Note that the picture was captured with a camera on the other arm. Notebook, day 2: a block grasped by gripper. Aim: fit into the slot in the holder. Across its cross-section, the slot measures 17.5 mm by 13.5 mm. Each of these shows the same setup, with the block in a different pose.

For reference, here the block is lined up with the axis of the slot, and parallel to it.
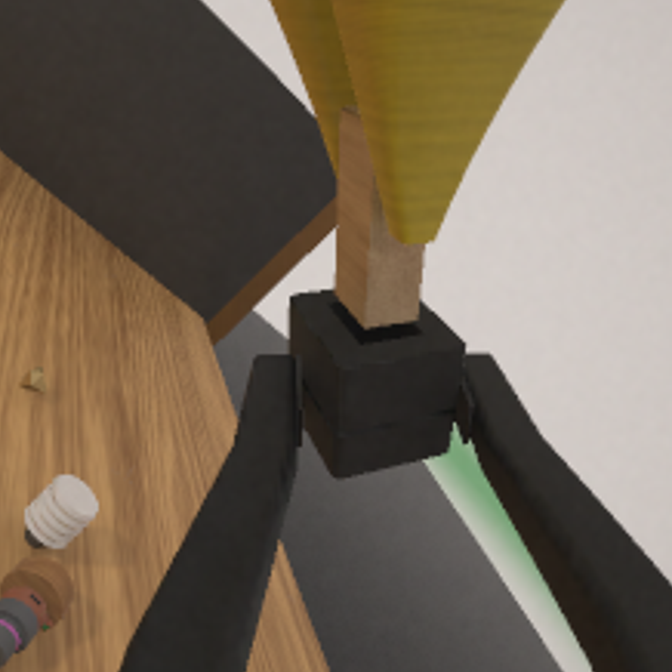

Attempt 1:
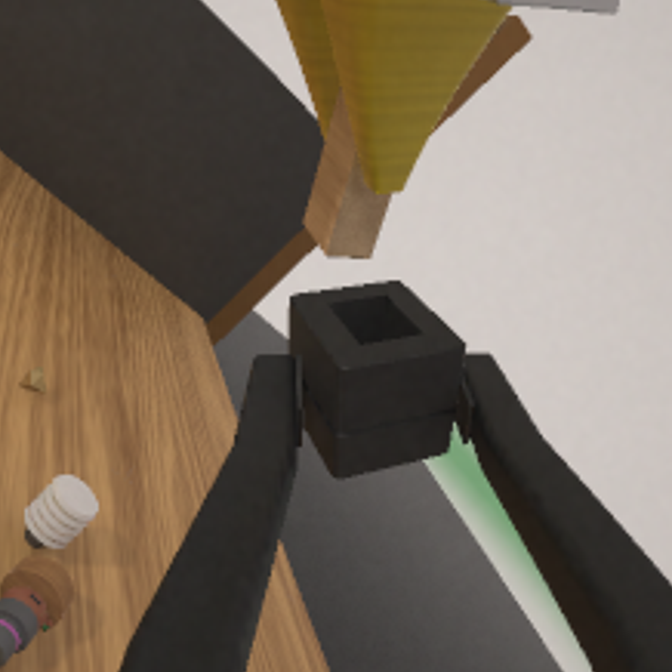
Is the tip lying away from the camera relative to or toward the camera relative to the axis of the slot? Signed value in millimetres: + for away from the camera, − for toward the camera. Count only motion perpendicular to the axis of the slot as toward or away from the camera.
25.1
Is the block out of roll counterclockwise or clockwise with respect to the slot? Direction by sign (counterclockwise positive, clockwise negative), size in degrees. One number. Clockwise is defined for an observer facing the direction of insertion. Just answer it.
1

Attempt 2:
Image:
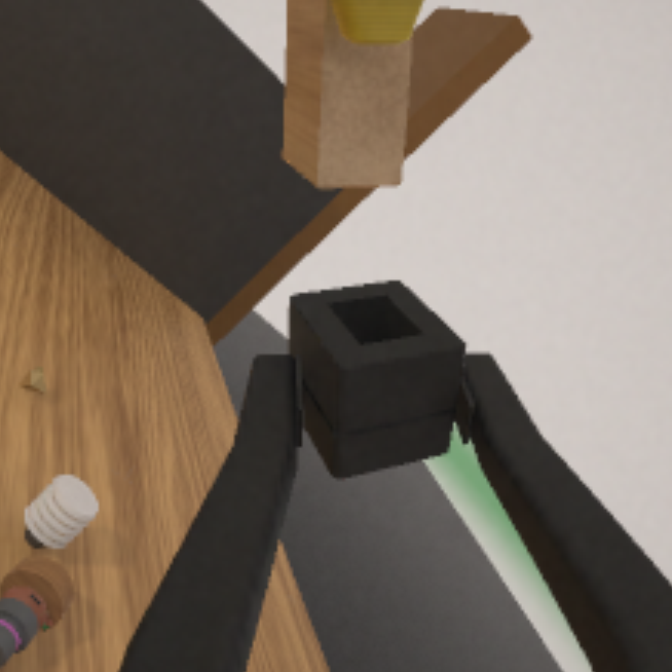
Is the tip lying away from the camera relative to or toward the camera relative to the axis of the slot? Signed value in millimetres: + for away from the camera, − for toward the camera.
-32.1
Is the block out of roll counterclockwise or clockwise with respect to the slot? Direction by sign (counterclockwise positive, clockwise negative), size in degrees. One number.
-2

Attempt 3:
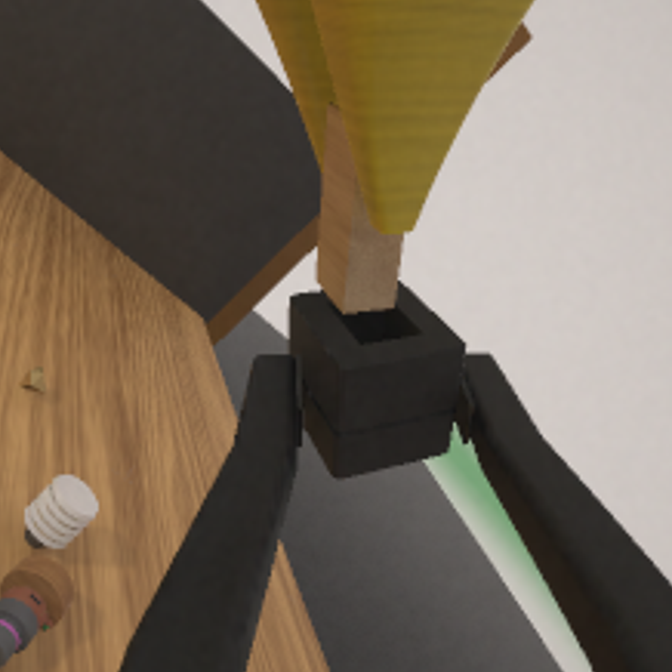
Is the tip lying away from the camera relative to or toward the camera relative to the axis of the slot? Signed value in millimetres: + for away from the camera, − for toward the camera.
6.2
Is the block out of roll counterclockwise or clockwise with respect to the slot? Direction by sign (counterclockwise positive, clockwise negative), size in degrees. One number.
1

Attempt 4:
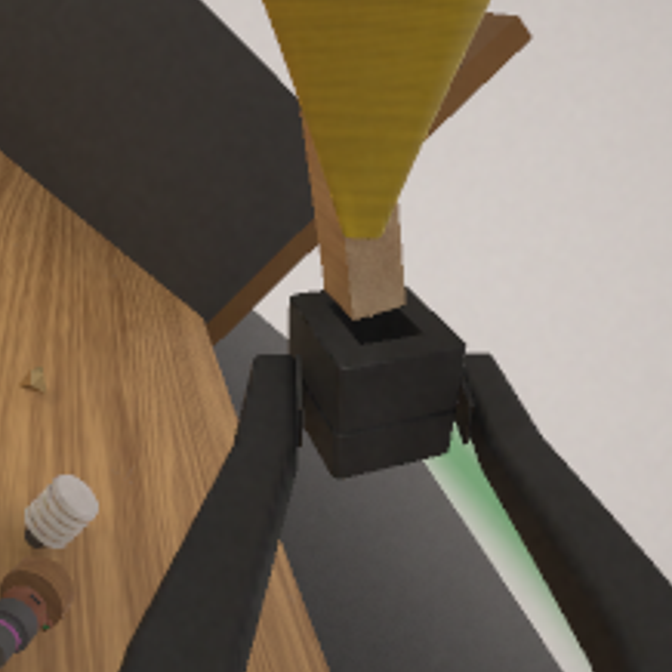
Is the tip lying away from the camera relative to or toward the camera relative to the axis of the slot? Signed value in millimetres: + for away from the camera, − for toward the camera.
3.9
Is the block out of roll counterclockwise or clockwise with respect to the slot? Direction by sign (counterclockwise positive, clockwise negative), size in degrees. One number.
1

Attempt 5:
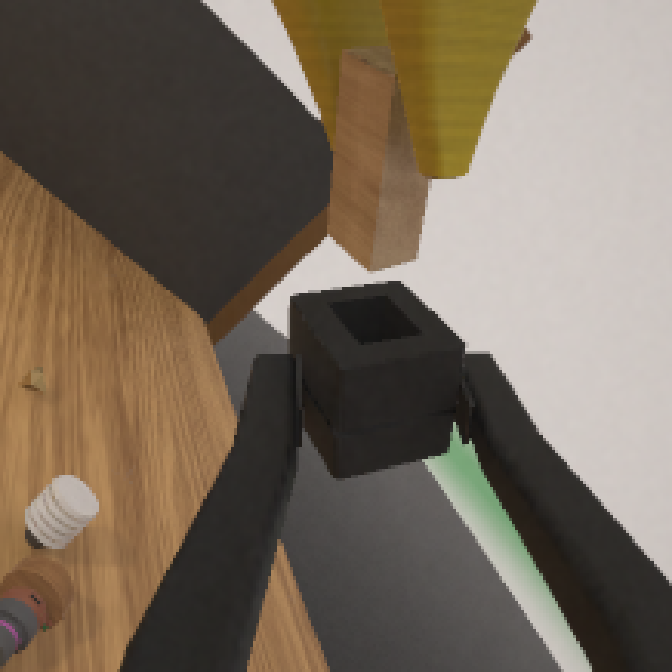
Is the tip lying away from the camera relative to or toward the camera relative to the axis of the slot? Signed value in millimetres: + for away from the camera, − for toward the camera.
4.8
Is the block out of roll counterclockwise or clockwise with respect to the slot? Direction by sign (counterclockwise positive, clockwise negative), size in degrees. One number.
11

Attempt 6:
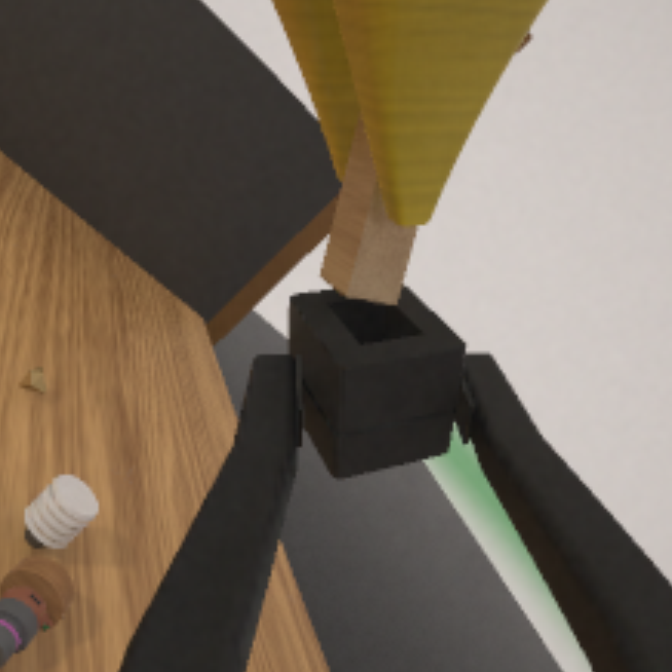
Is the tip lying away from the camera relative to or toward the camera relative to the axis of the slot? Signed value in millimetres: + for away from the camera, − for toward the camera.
5.9
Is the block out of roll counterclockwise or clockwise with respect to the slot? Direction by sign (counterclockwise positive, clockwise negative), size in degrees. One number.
-2

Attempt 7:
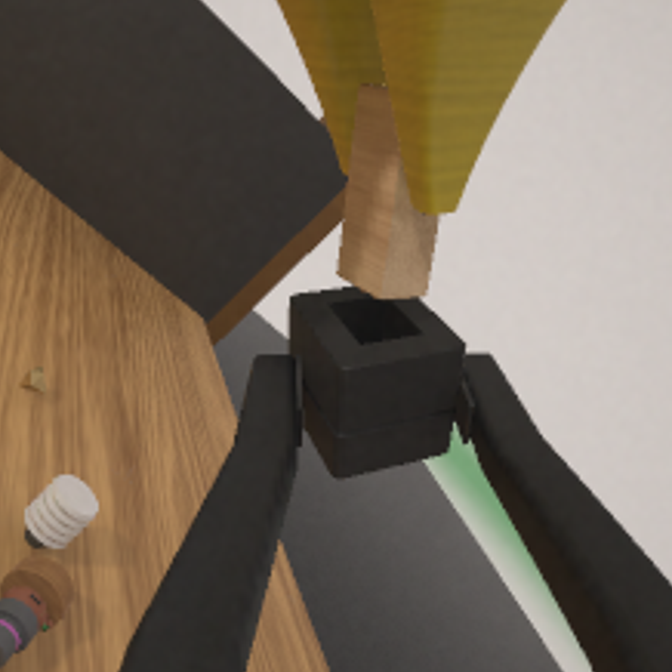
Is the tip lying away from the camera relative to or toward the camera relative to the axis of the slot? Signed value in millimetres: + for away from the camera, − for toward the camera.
1.6
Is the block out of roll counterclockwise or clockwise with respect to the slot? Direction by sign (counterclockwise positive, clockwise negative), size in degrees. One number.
10
